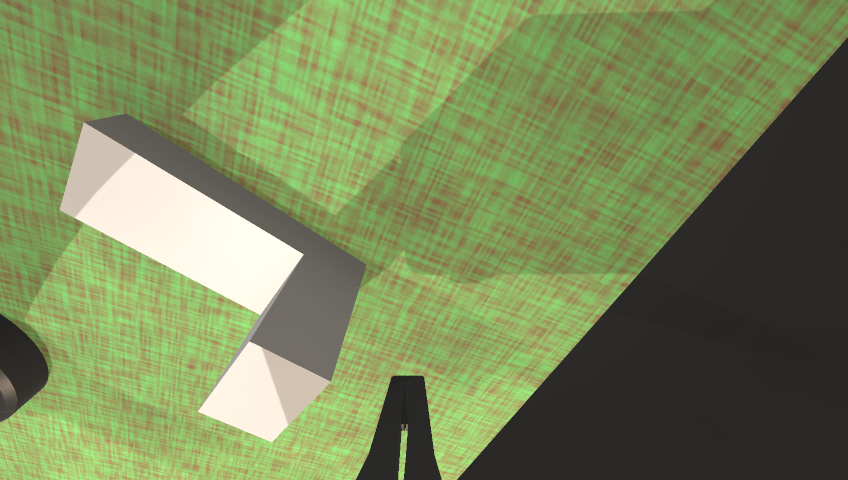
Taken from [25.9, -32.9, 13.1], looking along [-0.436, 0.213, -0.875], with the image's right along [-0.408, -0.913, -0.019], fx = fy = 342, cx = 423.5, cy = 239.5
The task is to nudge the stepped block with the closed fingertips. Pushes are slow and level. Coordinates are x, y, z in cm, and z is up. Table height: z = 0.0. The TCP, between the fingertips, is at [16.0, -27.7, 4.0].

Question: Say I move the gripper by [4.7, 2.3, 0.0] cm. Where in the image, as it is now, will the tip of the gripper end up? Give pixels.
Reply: [289, 311]

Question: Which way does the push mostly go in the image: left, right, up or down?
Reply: left

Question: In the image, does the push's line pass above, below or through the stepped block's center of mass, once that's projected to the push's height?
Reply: Above it

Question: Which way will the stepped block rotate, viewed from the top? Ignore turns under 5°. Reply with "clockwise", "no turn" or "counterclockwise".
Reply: counterclockwise
